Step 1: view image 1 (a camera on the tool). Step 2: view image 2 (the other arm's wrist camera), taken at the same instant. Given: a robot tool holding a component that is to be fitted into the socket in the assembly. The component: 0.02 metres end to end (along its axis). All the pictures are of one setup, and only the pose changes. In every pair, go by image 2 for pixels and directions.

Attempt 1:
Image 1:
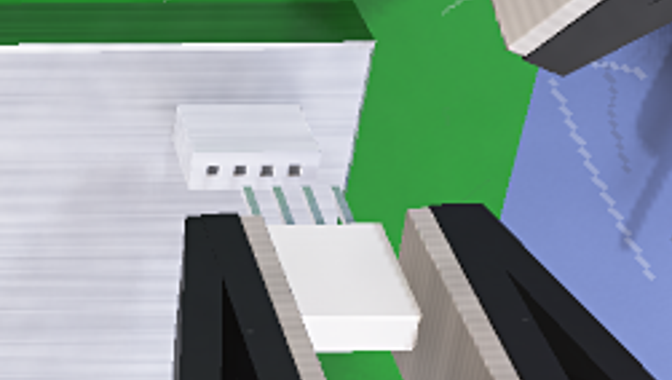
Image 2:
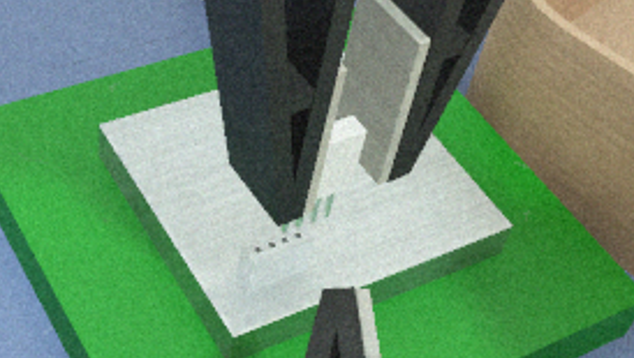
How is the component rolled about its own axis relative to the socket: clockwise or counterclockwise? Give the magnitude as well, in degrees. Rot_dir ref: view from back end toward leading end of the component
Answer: counterclockwise, 1°

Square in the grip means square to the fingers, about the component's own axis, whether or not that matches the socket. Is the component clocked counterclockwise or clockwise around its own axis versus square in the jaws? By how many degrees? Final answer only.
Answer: clockwise, 2°
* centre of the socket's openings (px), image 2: (278, 241)
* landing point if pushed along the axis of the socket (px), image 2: (294, 265)
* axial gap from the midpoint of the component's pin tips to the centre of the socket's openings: 11 mm

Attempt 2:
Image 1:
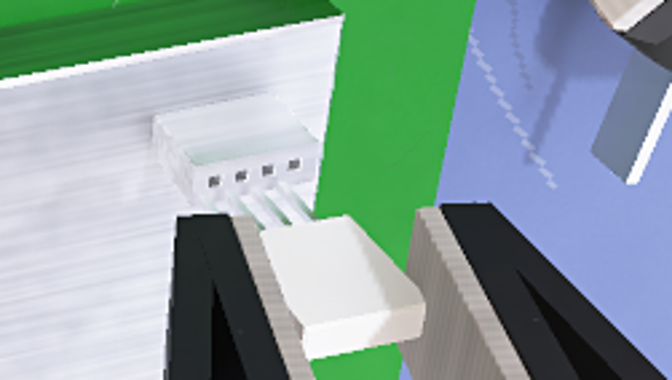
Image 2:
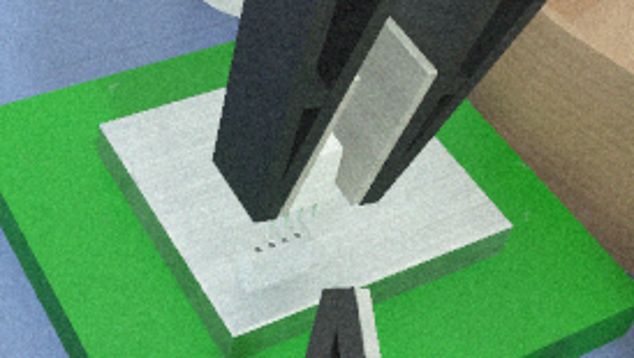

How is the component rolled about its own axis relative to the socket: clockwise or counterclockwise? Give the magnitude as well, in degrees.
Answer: clockwise, 3°

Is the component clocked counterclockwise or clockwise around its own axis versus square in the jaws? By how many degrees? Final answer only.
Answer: clockwise, 3°
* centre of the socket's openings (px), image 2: (278, 241)
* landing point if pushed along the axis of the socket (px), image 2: (287, 235)
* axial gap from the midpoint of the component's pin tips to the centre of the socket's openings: 1 mm

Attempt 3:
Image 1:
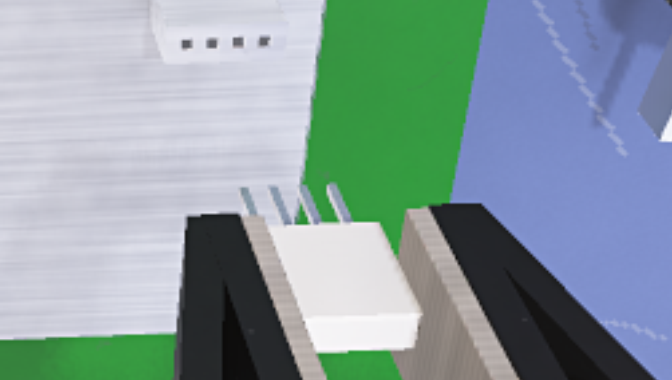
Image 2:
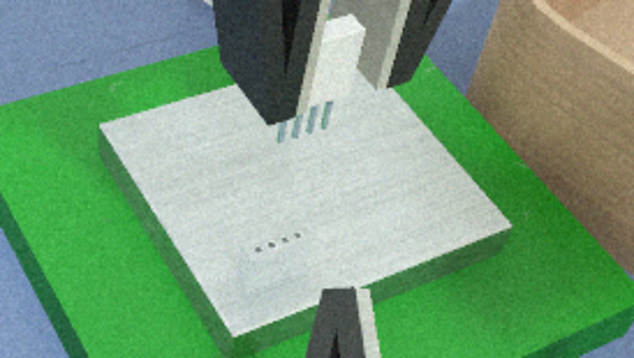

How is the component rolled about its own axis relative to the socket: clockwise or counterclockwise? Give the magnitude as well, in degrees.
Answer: 0°

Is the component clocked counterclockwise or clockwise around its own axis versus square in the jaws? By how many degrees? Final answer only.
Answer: 0°
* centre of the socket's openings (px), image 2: (278, 241)
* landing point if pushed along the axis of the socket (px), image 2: (278, 241)
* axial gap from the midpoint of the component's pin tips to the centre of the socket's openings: 25 mm

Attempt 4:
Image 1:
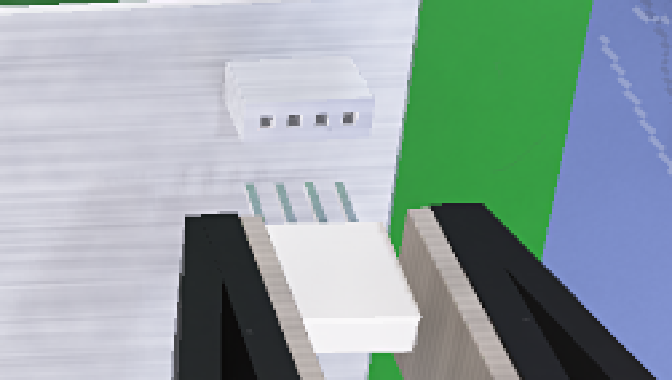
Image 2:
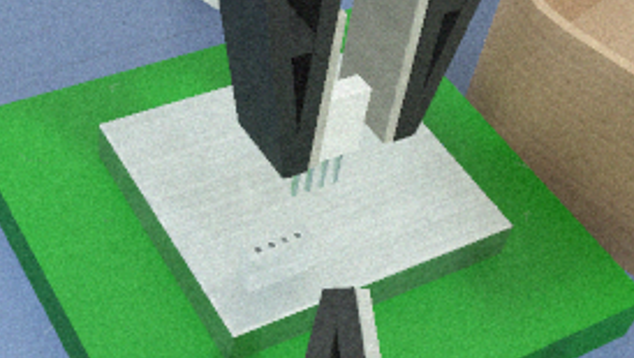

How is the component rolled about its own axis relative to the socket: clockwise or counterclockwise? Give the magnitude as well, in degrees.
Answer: 0°

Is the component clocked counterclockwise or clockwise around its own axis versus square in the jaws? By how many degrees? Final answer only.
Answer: 0°
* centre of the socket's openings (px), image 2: (278, 241)
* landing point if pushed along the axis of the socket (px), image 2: (302, 235)
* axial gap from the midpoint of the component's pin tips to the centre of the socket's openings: 12 mm

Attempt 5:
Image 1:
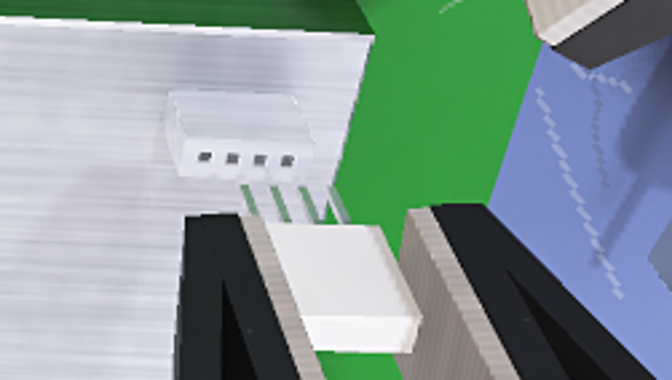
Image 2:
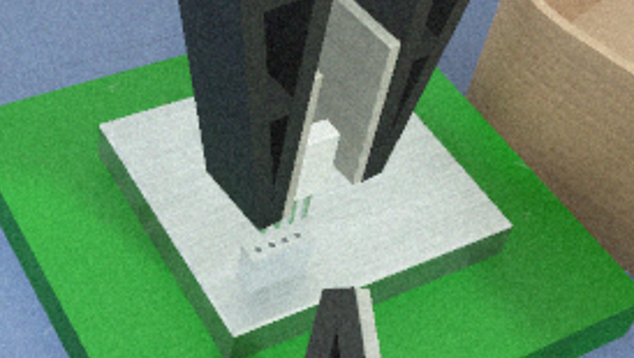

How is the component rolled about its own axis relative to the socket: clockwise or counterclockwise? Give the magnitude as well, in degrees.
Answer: counterclockwise, 2°

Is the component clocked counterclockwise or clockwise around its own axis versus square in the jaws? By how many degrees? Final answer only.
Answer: clockwise, 4°
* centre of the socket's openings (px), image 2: (278, 241)
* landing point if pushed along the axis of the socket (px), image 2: (276, 253)
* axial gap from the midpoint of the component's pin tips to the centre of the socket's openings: 7 mm

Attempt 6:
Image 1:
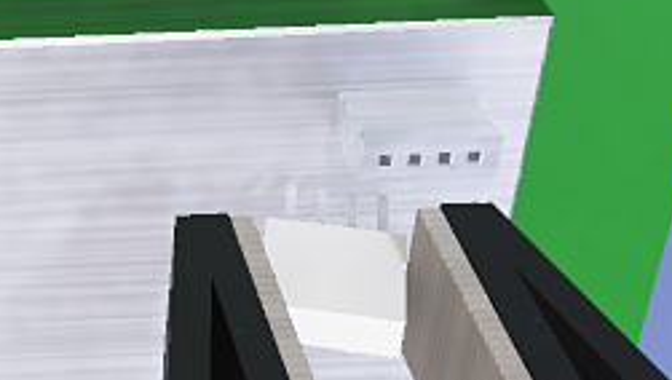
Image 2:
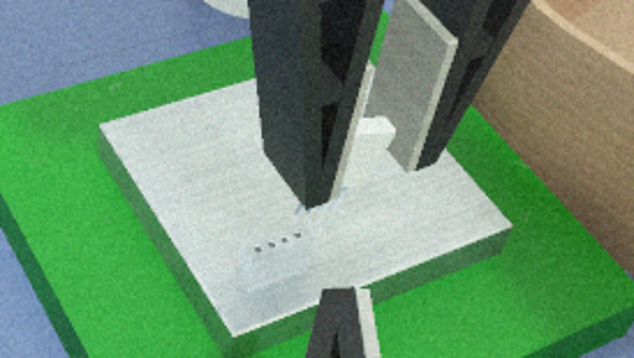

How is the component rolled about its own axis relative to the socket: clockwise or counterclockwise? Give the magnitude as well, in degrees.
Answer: 0°

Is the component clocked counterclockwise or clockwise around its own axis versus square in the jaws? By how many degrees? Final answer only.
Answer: 0°
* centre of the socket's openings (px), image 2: (278, 241)
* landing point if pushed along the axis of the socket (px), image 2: (312, 217)
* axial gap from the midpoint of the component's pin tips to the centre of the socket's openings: 1 mm
